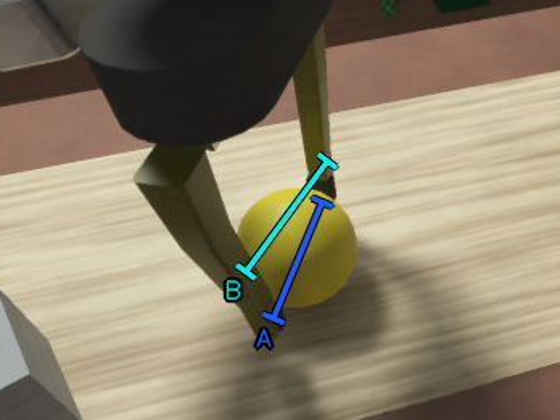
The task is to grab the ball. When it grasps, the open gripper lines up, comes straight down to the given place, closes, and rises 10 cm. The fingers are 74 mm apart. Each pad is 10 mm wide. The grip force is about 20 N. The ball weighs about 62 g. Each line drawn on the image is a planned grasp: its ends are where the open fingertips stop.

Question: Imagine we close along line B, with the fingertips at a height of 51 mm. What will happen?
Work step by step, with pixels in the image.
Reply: Open fingertips: (245, 271) and (327, 161)
Way in: clear.
The fingers overlap it by 7 mm from their tips.
They meet a corner or a slope.
That's too steep for friction to hold.
Answer: It slips out of the fingers as they lift.
